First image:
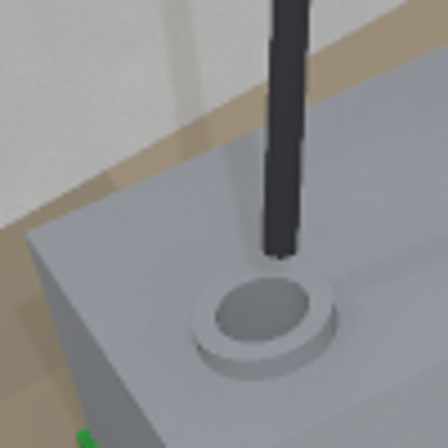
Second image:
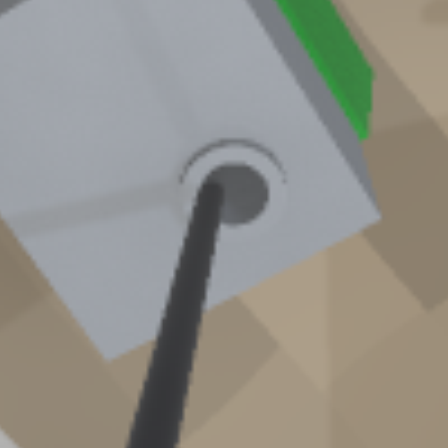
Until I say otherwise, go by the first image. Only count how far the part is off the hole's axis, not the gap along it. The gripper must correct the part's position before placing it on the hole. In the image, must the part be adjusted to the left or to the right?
To the left

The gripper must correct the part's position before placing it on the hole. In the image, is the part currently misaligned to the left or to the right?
To the right

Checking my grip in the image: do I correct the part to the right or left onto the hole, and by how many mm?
Left, 3.8 mm

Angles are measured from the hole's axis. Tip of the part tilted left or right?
Left

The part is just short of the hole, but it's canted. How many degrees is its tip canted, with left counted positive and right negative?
+13°

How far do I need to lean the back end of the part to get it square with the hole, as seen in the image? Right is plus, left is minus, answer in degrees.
-13°

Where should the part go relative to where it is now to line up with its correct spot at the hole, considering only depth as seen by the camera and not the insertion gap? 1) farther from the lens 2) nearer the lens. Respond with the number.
2

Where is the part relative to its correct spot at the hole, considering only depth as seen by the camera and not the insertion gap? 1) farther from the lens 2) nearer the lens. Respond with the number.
1
